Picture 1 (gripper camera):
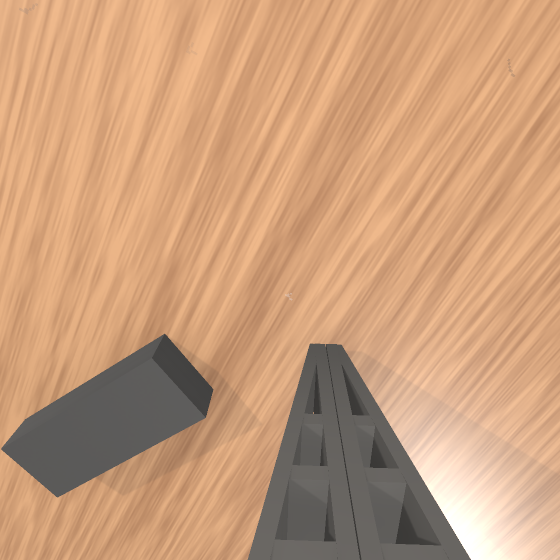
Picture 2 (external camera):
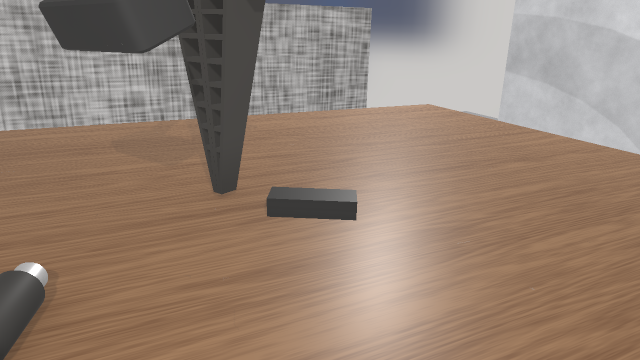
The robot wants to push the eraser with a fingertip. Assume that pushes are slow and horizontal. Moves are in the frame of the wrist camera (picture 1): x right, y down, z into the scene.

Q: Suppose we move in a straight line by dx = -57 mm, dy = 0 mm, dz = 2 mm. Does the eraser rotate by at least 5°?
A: Yes

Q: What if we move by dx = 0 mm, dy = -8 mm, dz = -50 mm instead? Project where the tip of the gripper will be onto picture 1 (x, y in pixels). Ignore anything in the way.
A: (361, 380)

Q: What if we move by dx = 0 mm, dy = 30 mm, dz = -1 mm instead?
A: (324, 482)
